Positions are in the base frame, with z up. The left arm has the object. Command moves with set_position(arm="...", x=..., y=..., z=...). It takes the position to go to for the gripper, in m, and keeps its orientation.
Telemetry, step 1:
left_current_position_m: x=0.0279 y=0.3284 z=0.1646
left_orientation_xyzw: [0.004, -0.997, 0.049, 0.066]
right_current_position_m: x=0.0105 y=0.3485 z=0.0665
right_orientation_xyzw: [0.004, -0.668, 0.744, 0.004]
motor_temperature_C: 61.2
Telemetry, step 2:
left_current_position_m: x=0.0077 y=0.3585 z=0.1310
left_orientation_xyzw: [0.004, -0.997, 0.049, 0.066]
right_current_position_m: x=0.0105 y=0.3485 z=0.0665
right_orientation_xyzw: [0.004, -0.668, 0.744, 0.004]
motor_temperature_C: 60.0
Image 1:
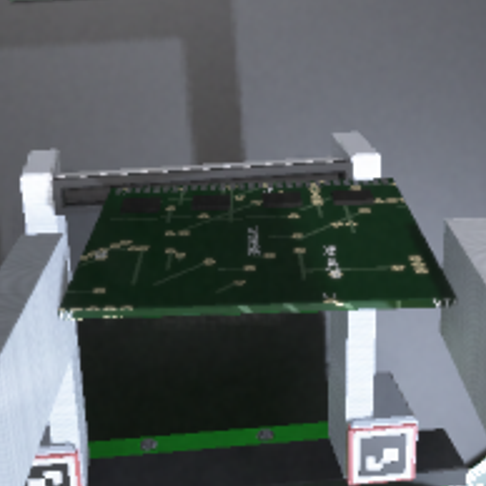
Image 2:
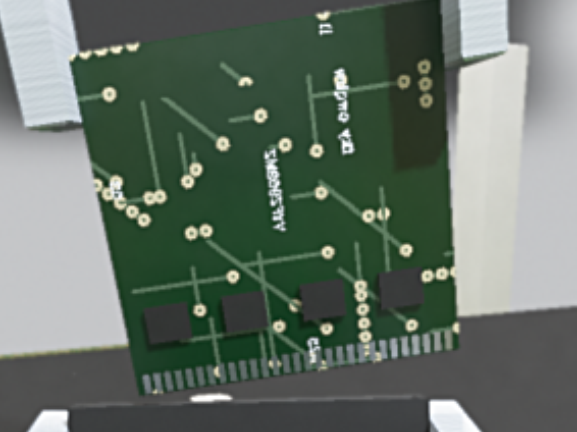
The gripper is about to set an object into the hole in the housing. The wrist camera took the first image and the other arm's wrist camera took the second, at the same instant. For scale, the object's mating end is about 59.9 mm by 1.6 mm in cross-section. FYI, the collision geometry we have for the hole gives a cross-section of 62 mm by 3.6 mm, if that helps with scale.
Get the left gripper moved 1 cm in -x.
set_position(arm="left", x=-0.0023, y=0.3585, z=0.1310)

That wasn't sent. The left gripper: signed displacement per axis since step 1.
x=-0.0202 y=0.0301 z=-0.0336
